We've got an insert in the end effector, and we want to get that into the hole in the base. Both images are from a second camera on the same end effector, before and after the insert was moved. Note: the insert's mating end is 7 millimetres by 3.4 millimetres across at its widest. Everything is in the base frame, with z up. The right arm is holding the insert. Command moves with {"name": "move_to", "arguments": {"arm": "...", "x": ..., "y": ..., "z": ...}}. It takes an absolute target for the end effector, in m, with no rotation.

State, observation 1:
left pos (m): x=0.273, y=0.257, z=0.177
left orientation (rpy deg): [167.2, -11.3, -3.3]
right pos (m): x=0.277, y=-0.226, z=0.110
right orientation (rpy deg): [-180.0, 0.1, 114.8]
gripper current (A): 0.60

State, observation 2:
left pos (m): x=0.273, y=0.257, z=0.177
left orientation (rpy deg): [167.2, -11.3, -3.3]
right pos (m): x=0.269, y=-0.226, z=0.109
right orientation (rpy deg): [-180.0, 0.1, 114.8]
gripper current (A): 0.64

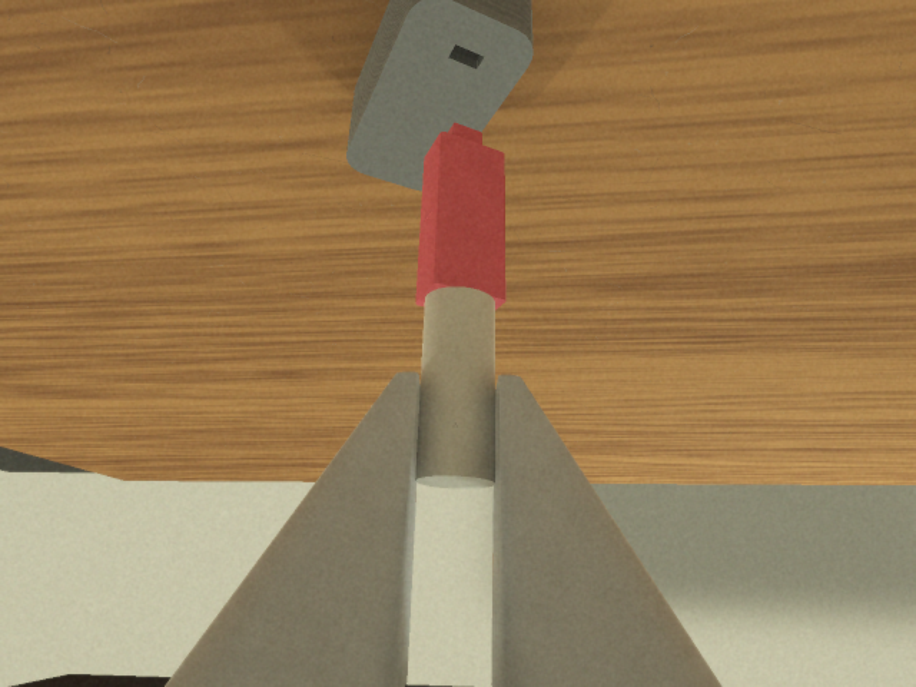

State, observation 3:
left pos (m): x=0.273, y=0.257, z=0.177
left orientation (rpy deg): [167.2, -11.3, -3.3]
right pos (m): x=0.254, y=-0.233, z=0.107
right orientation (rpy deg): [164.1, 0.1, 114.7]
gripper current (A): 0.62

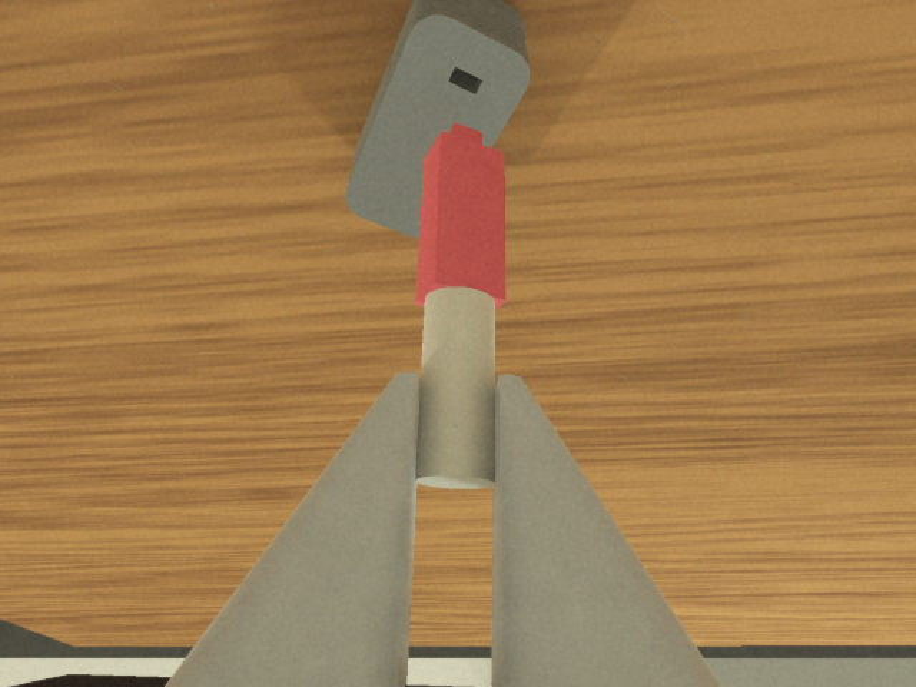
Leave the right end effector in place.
{"name": "move_to", "arguments": {"arm": "right", "x": 0.254, "y": -0.233, "z": 0.107}}
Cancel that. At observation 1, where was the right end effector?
x=0.277, y=-0.226, z=0.110
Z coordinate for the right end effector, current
0.107
